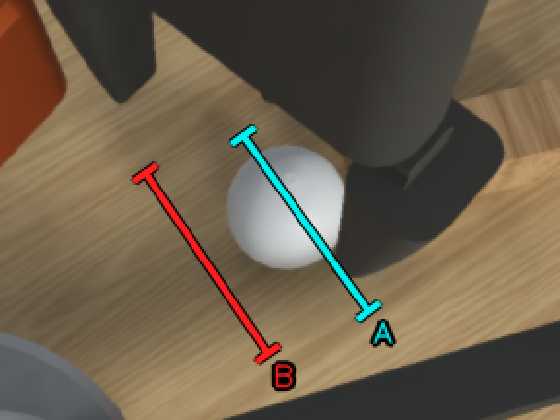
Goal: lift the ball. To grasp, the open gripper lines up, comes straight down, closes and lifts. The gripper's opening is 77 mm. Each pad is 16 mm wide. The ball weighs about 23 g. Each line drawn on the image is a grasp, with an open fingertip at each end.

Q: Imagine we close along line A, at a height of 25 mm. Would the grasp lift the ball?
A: Yes.
